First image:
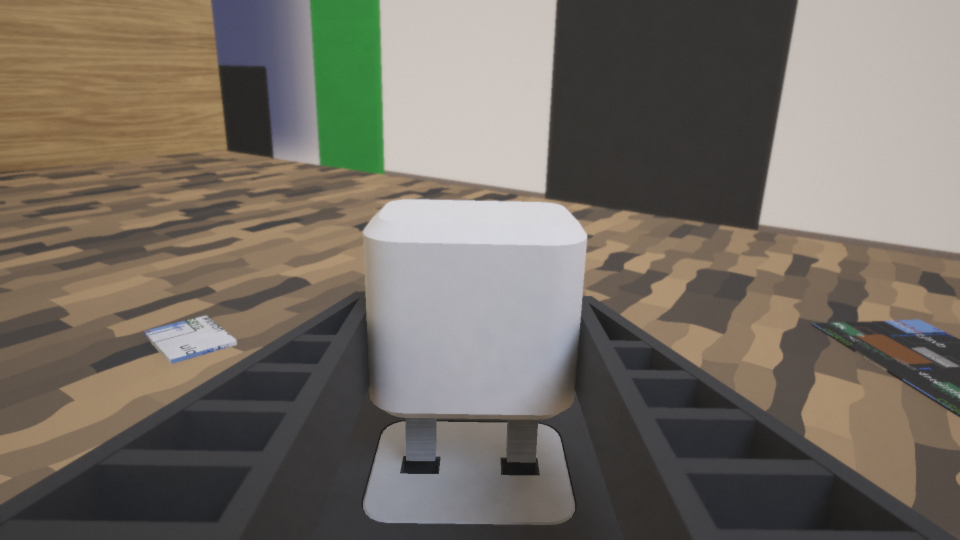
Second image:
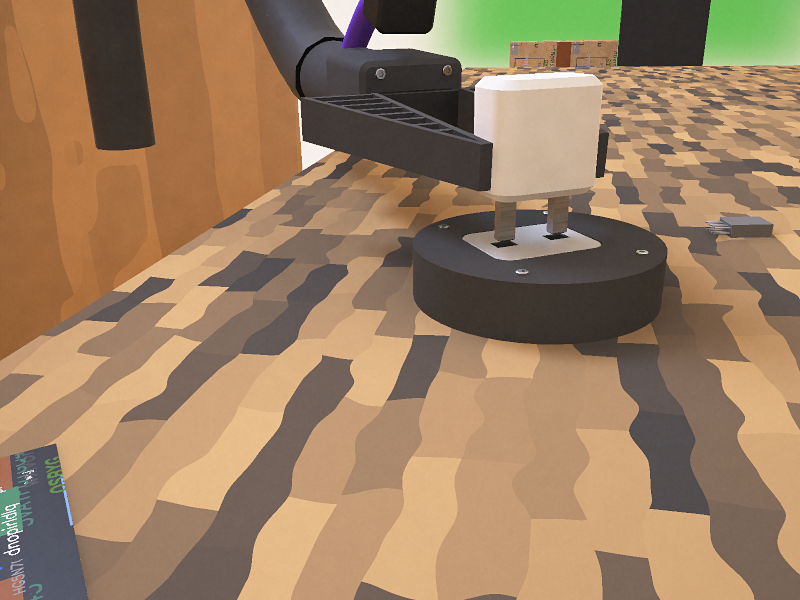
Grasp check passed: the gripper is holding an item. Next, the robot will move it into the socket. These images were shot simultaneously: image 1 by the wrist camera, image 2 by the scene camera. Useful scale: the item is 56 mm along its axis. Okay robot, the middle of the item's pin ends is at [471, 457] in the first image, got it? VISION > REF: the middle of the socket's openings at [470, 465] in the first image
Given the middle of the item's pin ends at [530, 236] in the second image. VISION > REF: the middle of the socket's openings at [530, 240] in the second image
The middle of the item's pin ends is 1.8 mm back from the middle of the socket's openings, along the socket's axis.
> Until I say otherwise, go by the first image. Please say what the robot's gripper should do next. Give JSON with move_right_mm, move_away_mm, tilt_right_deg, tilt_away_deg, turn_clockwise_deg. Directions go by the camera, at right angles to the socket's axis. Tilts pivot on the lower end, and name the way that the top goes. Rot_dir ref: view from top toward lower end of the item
{"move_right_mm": -0.1, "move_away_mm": -0.4, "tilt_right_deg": 0, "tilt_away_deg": 0, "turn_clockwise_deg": 0}

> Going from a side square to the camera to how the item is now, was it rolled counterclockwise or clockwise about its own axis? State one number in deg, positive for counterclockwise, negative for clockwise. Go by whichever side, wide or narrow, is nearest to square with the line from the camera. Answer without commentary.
-0.1

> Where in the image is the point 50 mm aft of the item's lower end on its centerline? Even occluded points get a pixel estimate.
[475, 241]

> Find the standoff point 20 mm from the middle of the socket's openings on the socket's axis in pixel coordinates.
[472, 385]

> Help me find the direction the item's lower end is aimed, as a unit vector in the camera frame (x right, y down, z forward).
[-0.02, 0.95, 0.31]

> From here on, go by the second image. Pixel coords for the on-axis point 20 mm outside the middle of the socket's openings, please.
[533, 186]

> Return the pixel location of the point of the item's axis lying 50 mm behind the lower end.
[538, 94]

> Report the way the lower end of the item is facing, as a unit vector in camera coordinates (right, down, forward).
[0.02, 0.93, 0.37]

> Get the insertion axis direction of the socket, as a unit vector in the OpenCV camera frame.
[0.02, 0.93, 0.37]

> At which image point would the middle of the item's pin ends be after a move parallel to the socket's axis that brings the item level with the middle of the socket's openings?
[530, 240]

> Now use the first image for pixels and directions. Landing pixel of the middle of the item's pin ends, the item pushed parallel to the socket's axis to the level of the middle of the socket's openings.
[471, 464]
